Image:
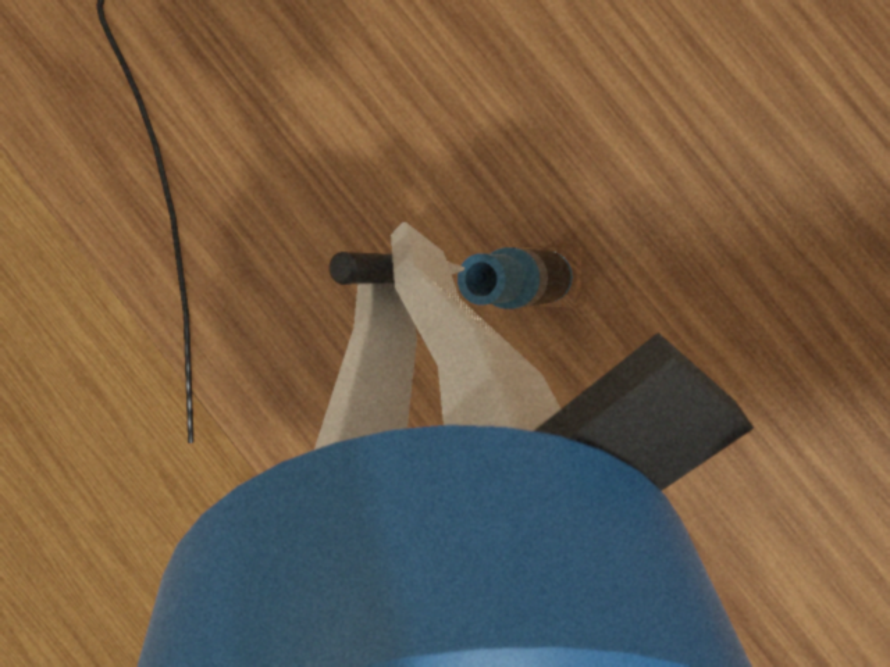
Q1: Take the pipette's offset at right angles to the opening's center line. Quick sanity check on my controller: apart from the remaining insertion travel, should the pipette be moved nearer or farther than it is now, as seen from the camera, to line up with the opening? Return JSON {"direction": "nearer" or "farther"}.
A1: {"direction": "nearer"}
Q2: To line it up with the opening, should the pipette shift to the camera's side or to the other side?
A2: the camera's side
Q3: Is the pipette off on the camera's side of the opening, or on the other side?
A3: the other side
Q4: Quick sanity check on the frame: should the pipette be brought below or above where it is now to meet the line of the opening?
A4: Below
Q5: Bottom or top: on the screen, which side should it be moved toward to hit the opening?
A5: bottom
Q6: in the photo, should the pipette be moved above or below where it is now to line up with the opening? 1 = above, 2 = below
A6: 2
